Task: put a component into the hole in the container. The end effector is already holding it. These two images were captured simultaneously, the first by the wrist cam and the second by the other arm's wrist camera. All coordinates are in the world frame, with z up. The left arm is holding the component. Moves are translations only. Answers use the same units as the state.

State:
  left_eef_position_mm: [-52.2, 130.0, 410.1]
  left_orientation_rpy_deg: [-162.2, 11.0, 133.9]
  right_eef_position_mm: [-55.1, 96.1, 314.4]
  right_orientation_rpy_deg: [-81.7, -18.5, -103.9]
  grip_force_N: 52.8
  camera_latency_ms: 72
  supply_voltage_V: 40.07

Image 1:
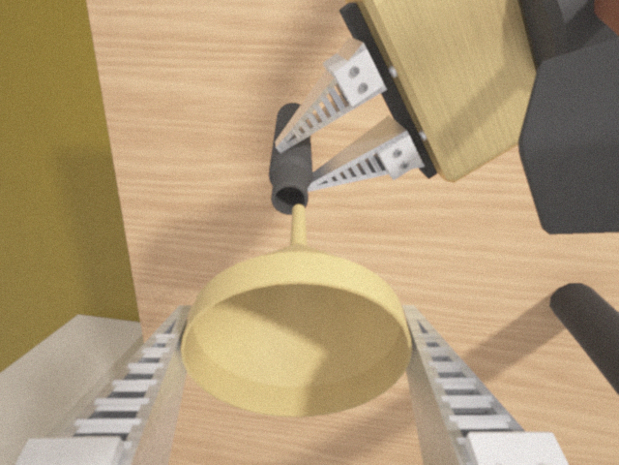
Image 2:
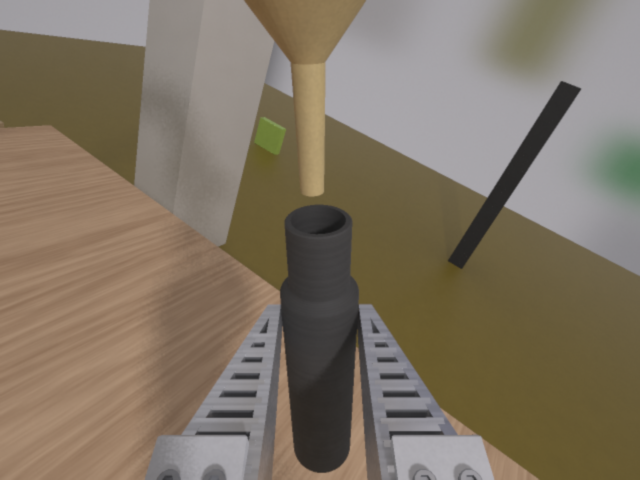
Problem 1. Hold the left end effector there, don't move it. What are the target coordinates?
[-52.2, 130.0, 410.1]
